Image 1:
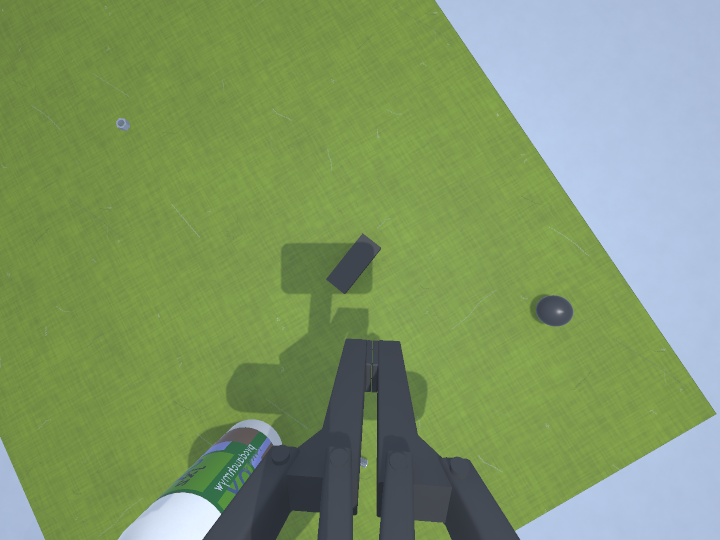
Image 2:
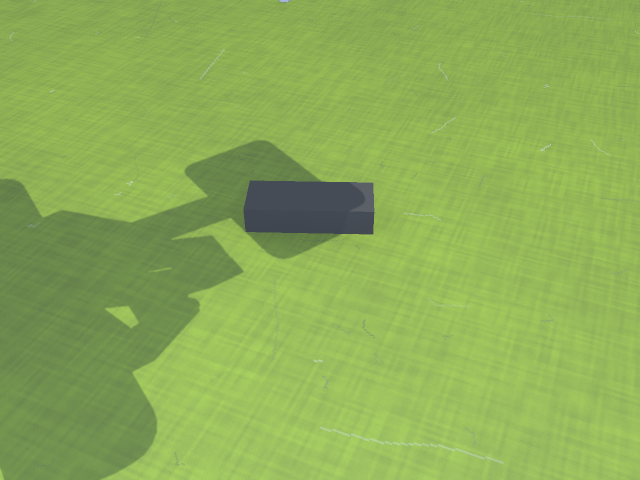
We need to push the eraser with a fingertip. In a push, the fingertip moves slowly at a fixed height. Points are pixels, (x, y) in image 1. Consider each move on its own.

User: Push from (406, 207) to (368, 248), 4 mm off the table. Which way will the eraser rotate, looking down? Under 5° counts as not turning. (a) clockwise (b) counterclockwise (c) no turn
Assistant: c

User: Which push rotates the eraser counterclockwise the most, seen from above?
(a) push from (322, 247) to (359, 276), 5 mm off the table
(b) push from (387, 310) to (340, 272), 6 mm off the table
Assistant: (a)

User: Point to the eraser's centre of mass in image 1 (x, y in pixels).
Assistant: (353, 264)

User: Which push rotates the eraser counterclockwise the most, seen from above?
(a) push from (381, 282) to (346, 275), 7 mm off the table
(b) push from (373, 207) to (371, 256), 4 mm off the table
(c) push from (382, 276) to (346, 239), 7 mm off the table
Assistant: (c)
